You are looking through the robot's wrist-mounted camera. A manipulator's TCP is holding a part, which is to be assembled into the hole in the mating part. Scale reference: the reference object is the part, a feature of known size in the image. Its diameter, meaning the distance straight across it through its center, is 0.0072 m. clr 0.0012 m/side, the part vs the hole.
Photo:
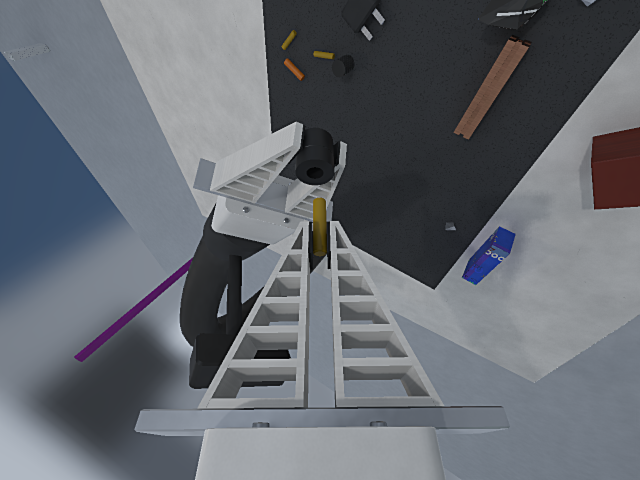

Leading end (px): (319, 200)
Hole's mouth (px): (315, 173)
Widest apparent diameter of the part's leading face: 10 px
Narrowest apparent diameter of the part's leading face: 6 px
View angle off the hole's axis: 49°
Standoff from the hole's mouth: 15 mm
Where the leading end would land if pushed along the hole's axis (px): (319, 179)
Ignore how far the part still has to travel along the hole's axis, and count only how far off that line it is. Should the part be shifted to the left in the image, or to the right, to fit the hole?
It should be shifted to the left.
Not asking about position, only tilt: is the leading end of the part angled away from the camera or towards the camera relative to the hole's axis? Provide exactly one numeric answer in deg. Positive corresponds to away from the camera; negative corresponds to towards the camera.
0
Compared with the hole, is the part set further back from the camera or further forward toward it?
Further back
